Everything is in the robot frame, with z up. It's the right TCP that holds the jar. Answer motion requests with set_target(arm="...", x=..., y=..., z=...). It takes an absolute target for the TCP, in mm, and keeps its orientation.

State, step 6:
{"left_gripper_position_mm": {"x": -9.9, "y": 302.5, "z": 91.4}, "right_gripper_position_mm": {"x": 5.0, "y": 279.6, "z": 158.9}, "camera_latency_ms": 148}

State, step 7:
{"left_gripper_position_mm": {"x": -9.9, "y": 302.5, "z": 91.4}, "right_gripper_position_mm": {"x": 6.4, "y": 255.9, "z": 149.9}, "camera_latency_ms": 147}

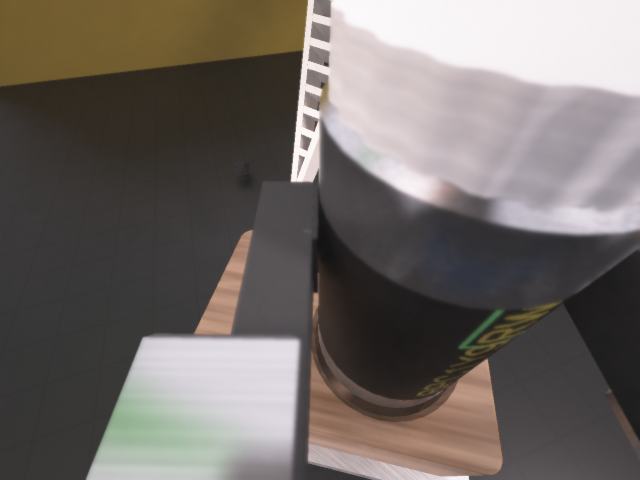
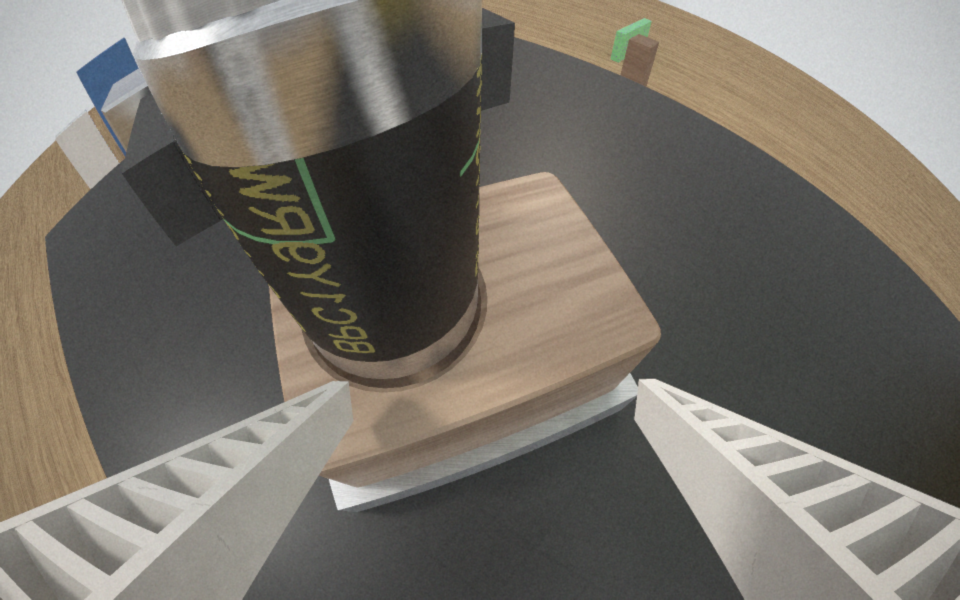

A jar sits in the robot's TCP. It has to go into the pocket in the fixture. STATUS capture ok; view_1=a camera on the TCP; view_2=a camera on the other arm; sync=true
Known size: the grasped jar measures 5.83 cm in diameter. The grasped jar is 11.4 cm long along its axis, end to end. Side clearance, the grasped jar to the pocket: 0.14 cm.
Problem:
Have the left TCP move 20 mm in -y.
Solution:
set_target(arm="left", x=-9.9, y=282.5, z=91.4)

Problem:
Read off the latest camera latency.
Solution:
147 ms
